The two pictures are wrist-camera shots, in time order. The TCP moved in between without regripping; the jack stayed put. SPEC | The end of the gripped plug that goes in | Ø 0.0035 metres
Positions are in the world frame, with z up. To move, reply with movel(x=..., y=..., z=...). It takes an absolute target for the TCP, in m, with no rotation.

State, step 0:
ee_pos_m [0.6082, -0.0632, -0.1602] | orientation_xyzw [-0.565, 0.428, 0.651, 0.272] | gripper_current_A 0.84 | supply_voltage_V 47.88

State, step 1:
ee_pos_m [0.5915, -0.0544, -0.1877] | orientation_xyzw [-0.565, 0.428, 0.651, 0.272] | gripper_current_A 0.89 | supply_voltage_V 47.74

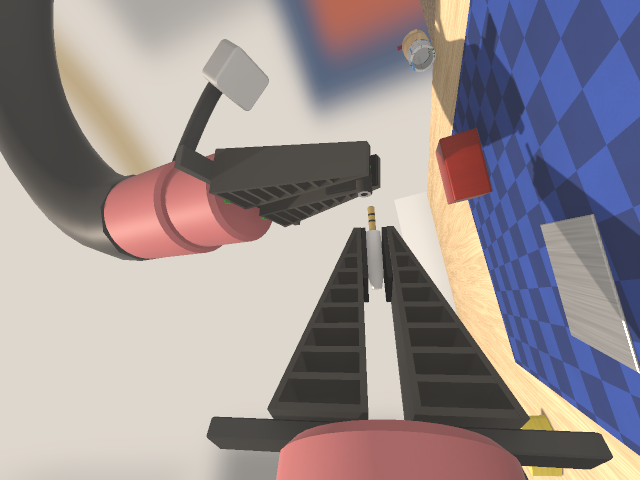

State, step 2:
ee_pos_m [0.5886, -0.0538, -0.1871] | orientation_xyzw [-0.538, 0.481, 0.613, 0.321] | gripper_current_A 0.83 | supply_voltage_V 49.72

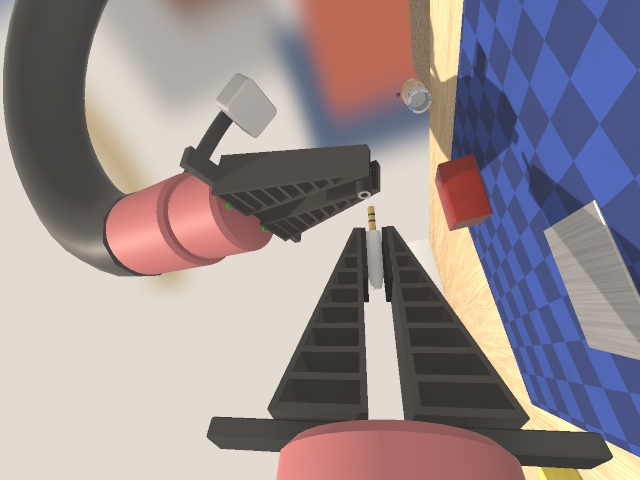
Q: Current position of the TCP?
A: [0.5886, -0.0538, -0.1871]
